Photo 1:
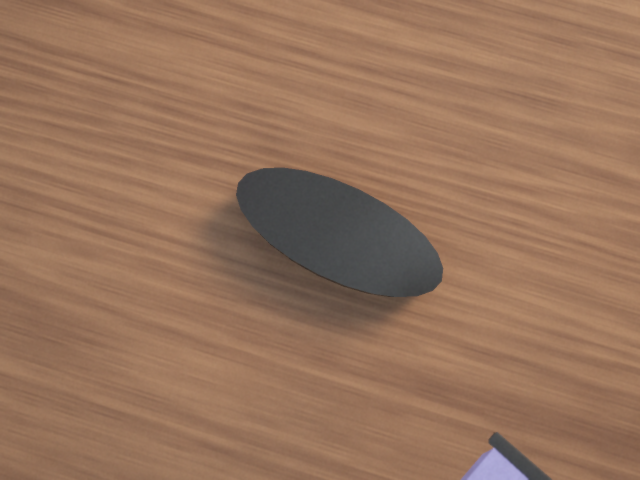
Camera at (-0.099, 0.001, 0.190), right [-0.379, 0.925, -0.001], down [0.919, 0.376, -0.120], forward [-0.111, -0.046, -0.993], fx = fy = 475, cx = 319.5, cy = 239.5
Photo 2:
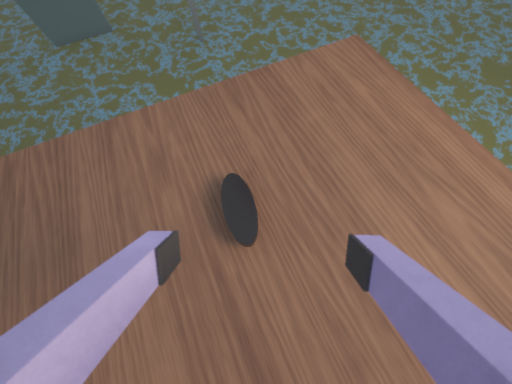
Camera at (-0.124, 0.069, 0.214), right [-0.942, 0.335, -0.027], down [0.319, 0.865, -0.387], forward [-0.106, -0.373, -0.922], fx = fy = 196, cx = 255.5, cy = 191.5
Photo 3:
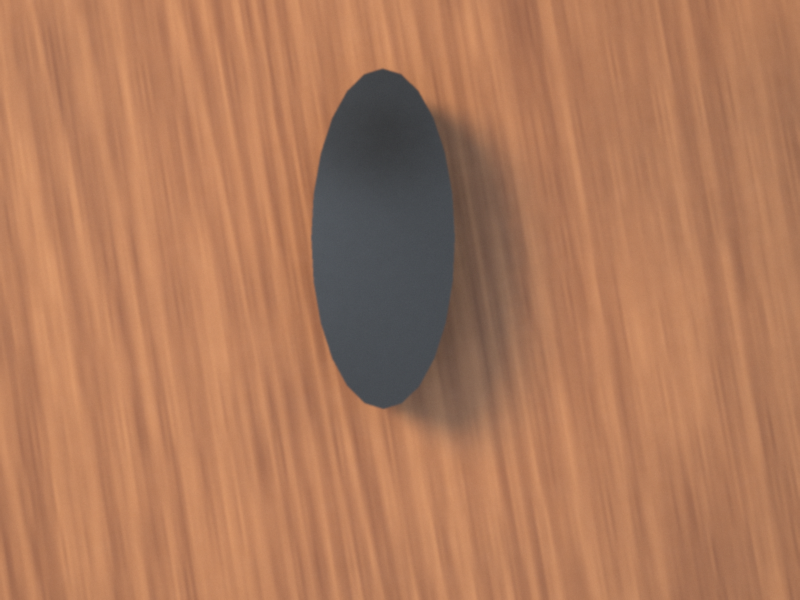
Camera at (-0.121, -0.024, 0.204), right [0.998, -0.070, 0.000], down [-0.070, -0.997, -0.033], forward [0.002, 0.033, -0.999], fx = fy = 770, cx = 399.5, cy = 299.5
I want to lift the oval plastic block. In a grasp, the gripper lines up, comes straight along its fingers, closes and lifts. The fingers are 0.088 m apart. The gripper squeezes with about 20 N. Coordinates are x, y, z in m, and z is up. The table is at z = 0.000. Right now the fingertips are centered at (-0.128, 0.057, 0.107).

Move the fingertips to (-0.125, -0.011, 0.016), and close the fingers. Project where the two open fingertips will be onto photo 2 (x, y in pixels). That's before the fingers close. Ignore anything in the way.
(196, 198) and (277, 199)

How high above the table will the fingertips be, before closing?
0.016 m

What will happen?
It's held firmly, and lifts cleanly.
